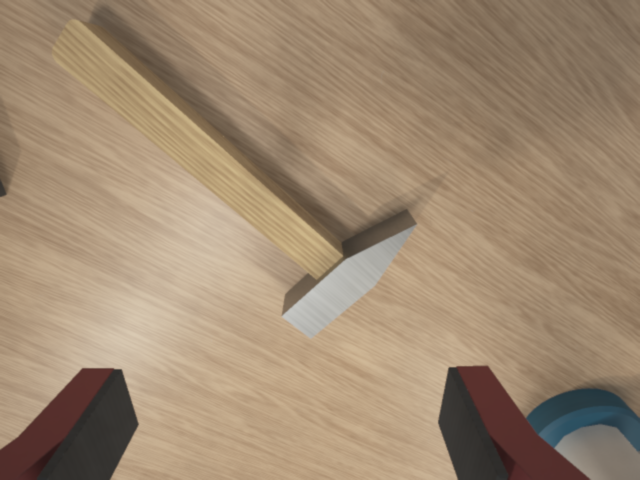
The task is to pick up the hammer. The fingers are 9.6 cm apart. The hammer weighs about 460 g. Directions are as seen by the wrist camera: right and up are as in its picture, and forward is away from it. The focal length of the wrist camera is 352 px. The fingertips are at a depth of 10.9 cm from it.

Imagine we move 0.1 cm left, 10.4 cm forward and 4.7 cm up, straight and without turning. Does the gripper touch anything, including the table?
Yes

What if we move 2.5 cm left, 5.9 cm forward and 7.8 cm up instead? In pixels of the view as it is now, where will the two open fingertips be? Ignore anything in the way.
[145, 178] and [347, 177]

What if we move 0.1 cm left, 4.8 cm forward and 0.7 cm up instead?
[186, 333] and [402, 331]

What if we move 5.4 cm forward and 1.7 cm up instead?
[194, 307] and [401, 305]
